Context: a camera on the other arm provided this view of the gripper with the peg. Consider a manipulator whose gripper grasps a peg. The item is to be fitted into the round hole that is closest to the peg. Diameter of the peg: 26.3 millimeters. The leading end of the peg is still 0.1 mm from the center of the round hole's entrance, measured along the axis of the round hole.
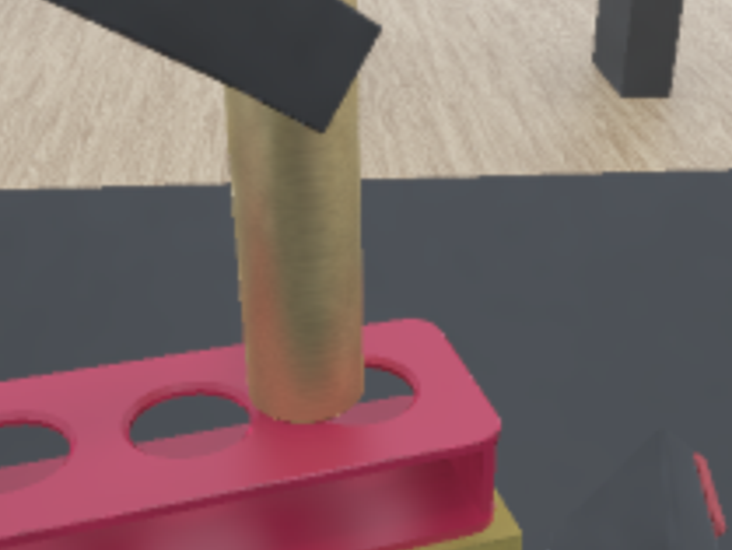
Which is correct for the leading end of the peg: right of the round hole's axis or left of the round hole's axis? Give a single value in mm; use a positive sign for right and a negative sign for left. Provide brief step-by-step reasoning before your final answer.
Bottom at (307, 395), round hole at (358, 388)
Gap along the axis ≈ 0.1 mm
Pushed straight in, it lands at (307, 396)
Its miss has a component of 51.2 px left
Scale that way ≈ 4.33 px/mm
Offset = 51.2 / 4.33 = 11.8 mm
=> -11.8
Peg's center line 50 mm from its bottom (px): (297, 197)
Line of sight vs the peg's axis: 56°
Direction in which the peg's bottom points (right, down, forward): [-0.05, 0.85, 0.53]
